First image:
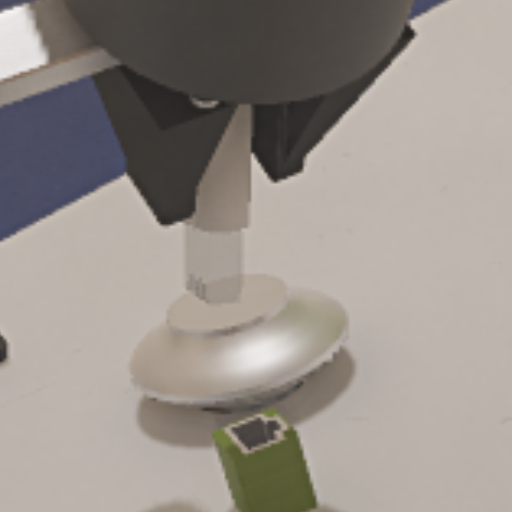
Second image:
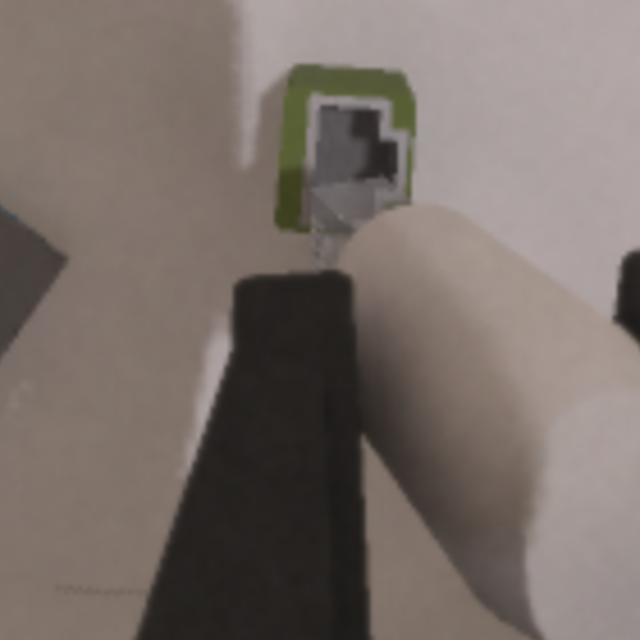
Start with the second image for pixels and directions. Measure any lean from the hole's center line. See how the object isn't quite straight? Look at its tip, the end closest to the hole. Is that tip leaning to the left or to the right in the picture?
Left

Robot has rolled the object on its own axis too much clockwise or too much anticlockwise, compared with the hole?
anticlockwise

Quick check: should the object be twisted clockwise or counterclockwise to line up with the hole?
clockwise

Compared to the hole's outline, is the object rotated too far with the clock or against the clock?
against
